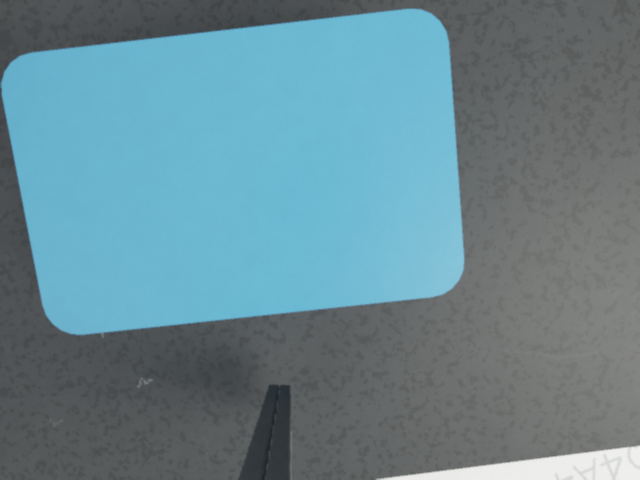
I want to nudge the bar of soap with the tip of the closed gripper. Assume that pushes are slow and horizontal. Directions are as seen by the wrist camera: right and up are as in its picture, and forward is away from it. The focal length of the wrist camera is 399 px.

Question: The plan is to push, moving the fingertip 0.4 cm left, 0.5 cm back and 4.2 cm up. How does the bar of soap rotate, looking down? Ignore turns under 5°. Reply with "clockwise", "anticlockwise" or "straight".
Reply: straight

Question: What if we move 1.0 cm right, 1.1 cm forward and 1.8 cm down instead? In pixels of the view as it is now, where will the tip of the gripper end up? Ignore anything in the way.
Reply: [317, 455]
